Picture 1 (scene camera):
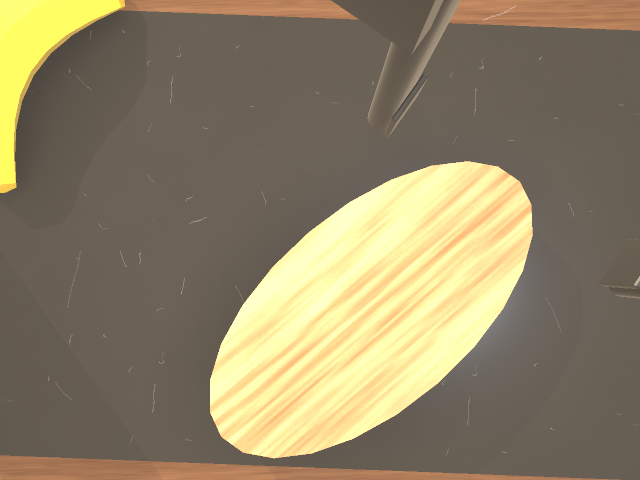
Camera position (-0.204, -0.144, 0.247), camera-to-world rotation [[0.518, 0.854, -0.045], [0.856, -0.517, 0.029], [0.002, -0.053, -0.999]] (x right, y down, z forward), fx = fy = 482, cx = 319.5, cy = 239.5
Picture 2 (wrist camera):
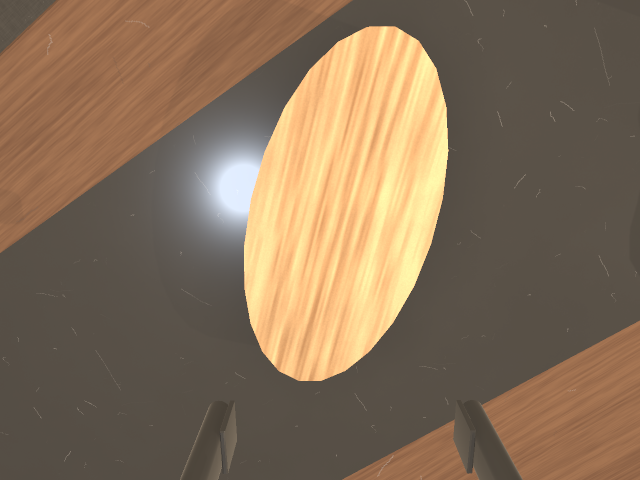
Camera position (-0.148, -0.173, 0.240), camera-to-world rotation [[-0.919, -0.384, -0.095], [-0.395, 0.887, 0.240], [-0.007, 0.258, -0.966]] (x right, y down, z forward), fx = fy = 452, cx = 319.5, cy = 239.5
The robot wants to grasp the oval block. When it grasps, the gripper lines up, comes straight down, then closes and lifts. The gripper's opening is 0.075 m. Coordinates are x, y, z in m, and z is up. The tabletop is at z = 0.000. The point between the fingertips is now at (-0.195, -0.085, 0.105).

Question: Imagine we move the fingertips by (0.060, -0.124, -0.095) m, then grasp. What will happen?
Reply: A finger hits the oval block on the way in.

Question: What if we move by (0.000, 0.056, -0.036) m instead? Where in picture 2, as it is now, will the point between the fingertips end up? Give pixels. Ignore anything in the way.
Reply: (290, 466)
